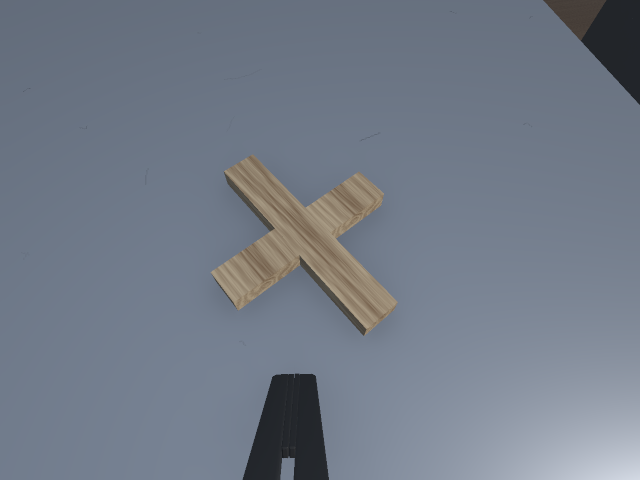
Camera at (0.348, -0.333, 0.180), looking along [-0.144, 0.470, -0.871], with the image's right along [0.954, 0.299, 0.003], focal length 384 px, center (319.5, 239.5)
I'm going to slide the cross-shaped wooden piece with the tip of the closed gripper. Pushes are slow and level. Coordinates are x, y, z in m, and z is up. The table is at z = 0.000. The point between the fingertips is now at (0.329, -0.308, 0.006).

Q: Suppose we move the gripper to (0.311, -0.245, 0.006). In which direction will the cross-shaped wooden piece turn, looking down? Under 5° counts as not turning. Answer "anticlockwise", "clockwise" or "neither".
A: neither

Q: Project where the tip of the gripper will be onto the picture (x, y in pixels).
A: (301, 244)

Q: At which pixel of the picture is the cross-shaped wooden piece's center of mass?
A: (302, 236)
